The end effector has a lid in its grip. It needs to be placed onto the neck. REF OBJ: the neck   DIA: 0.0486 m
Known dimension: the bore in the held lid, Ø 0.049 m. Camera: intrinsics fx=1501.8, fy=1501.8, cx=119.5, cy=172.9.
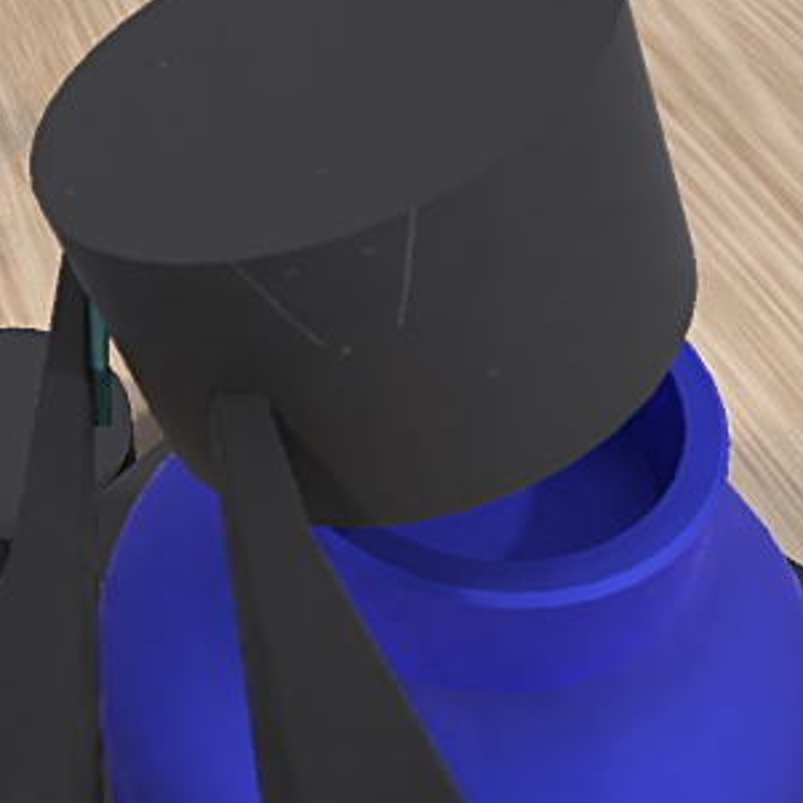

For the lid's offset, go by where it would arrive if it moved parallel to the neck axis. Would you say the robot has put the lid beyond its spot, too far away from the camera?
No

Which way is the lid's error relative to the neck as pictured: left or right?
Left

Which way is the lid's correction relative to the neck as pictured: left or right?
Right

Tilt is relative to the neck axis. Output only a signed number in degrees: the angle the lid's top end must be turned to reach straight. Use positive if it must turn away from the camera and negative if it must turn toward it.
-3

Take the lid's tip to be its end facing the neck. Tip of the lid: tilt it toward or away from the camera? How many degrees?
Away, 3°

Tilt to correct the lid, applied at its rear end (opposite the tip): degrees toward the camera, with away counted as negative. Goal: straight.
3°

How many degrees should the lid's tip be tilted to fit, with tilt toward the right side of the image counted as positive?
-21°

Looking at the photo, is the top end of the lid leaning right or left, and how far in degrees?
Left, 21°

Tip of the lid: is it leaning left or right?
Right.
